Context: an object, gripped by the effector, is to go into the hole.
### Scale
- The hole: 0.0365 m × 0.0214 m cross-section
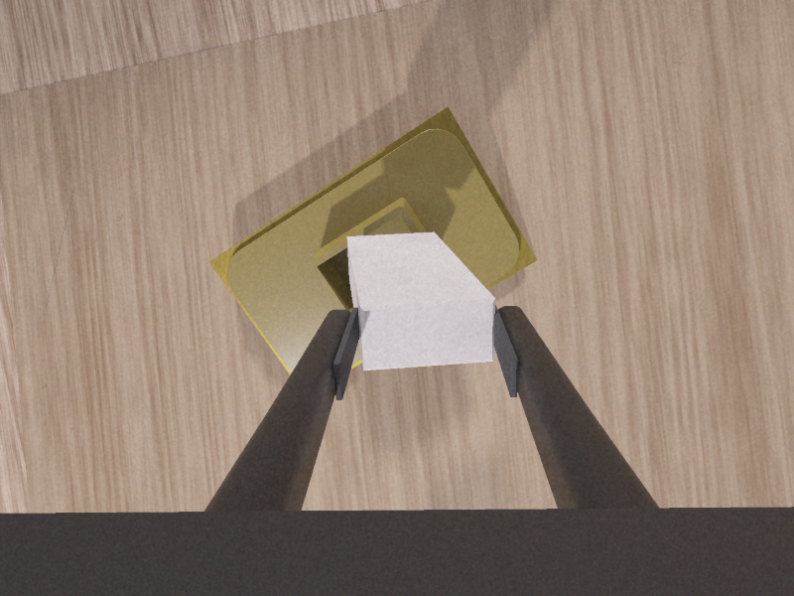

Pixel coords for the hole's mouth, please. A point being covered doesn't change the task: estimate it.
(373, 265)
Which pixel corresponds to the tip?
(391, 255)
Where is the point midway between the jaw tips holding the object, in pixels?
(424, 321)
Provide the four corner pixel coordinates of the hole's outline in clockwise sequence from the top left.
(316, 266), (399, 214), (430, 263), (348, 313)
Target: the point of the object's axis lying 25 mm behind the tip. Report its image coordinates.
(399, 272)
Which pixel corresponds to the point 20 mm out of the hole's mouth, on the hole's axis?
(369, 278)
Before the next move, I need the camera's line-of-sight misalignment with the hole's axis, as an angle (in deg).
14
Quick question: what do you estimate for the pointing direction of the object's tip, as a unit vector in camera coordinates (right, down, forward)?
[-0.11, -0.29, 0.95]
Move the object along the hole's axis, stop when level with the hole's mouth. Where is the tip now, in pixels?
(392, 247)
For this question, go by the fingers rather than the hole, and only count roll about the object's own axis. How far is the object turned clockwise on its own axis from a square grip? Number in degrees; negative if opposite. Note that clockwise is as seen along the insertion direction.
0
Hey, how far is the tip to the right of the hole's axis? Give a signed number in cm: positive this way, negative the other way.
0.7
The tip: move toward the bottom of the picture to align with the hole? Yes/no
yes
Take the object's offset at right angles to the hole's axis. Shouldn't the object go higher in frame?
No
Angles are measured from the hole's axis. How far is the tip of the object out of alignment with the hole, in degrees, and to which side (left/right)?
8 degrees, left
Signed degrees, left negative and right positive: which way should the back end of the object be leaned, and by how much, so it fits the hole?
-8°
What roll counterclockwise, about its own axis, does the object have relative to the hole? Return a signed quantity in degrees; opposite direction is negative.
-30
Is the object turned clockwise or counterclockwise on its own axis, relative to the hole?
clockwise
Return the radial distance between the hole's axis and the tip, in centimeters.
1.0
